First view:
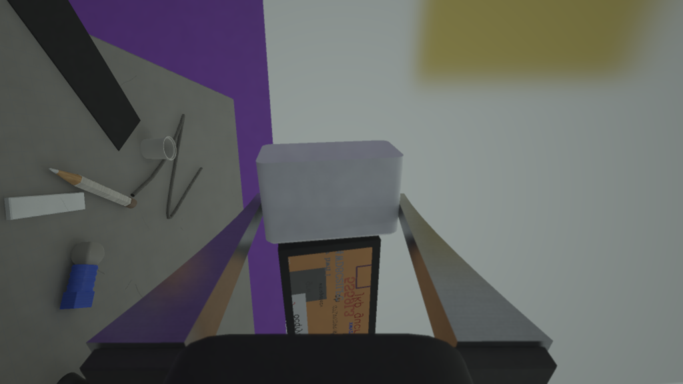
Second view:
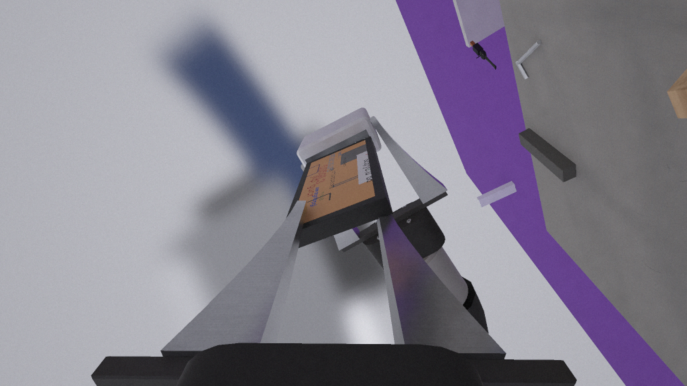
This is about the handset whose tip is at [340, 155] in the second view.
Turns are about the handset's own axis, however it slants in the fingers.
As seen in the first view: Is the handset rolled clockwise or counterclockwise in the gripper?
clockwise
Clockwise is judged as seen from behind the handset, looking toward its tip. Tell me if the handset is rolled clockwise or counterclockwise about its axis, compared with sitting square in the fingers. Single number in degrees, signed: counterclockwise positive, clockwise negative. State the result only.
+24
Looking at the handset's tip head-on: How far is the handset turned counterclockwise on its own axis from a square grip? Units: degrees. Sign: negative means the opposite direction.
-24
